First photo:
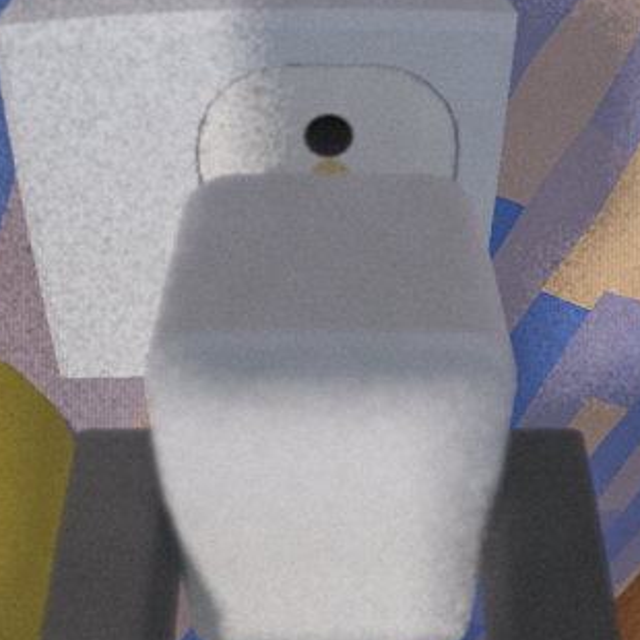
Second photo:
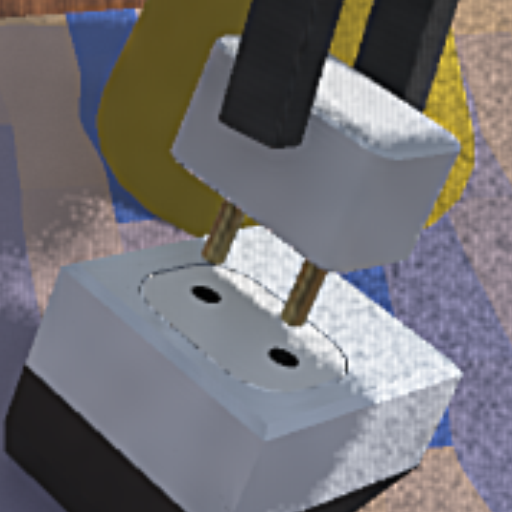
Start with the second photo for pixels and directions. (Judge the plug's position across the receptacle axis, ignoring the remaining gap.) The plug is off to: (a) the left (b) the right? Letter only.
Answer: a
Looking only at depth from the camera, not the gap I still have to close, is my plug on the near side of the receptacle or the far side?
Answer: It's on the far side.
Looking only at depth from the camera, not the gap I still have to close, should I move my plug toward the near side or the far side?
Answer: Toward the near side.
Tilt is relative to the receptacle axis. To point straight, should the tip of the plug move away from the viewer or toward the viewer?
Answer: away
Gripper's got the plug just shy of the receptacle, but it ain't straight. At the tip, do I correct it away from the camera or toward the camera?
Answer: Away
